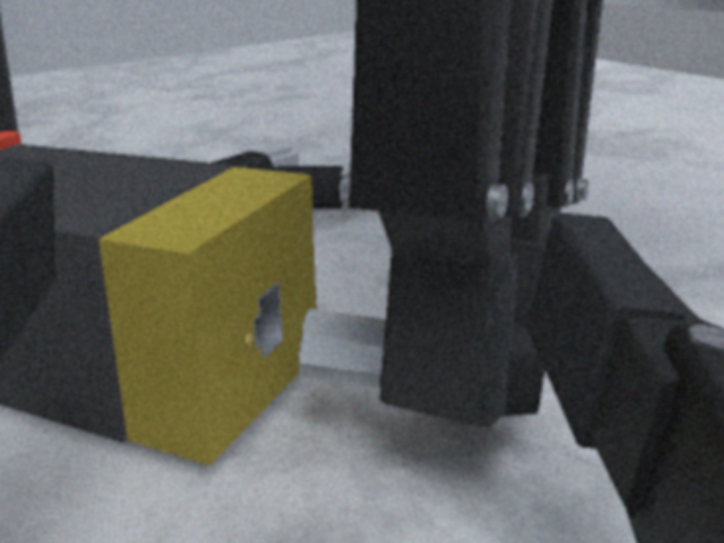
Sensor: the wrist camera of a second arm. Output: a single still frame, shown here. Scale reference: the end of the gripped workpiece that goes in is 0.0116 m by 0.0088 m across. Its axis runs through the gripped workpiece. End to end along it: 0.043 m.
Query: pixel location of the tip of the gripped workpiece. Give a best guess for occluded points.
x=304, y=342
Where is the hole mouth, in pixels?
x=270, y=320
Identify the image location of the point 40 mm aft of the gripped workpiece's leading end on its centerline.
x=523, y=371
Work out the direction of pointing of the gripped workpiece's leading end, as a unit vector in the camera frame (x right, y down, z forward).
[-0.98, -0.11, 0.17]
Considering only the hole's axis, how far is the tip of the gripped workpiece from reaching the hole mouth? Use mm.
10 mm
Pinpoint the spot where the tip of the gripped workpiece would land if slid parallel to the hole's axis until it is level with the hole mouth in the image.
x=258, y=332
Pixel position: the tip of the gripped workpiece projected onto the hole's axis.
x=316, y=329
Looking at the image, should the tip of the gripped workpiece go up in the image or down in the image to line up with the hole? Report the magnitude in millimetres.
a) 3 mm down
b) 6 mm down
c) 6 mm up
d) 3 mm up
d
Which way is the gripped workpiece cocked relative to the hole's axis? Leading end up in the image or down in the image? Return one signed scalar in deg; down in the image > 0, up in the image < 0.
3.9
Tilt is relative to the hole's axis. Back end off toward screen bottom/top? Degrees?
Toward screen top, 3.9°
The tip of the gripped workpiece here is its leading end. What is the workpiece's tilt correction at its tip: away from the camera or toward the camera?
The tip needs 18.7° away from the camera.
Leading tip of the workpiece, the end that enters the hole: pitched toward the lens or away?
Toward the lens
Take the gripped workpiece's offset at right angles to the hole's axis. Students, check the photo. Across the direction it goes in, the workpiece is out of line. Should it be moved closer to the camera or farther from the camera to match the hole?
Farther
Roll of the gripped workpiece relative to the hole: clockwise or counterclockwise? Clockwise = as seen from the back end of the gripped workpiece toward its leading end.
Clockwise
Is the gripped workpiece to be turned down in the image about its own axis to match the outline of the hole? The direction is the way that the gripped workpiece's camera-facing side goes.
Yes
